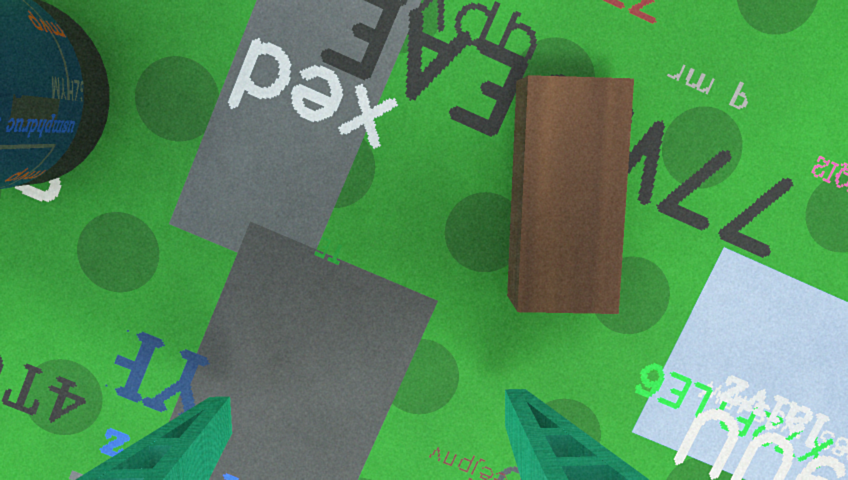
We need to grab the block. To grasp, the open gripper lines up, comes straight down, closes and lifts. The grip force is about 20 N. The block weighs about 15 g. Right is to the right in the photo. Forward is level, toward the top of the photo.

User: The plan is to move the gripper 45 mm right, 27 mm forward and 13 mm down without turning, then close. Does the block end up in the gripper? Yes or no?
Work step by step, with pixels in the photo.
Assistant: Open fingertips: (421, 291) and (679, 285)
Their height above the table: 10 mm
Way in: clear.
The fingers overlap it by 8 mm from their tips.
Width at the pads: 25 mm
Once gripped, the pads press on it head-on.
Weight: about 15 g
Center of mass: (566, 194), 25 mm horizontally from the middle of where it's gripped
The pads can hold that.
Answer: Yes

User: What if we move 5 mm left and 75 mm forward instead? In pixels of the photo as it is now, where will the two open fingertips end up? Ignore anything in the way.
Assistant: (196, 89) and (489, 85)

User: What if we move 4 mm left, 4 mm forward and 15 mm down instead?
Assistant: (227, 378) and (480, 372)
